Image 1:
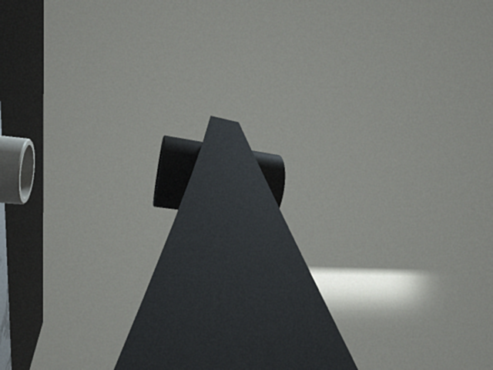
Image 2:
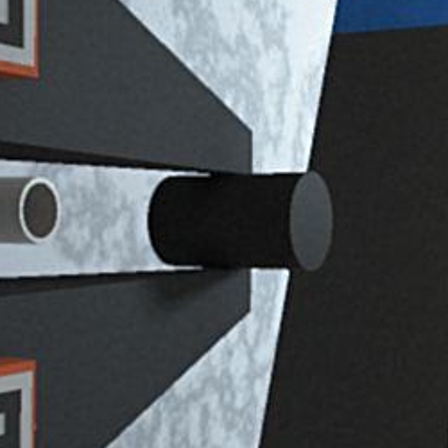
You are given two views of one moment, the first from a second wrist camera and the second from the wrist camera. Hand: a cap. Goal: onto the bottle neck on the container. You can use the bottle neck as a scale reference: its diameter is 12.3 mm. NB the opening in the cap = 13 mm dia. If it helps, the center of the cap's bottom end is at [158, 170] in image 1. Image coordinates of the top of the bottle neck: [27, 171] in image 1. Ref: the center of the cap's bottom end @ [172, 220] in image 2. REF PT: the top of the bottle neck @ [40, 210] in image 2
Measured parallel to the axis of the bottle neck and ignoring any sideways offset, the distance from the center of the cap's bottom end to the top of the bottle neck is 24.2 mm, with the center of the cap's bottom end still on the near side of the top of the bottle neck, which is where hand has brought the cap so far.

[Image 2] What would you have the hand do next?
Swing the cap's rear end 4.6° away from the viewer, pivoting on its leading end. Move the cap 1.7 mm toward the top of the picture and 4.8 mm toward the viewer. Then push it straight on.
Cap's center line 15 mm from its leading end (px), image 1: [225, 180]
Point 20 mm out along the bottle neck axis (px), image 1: [137, 181]
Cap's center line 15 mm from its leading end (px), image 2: [248, 221]
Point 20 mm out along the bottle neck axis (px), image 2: [136, 210]
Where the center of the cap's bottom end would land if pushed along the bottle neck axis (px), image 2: [56, 220]
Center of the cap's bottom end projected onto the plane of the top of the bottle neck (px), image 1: [33, 159]
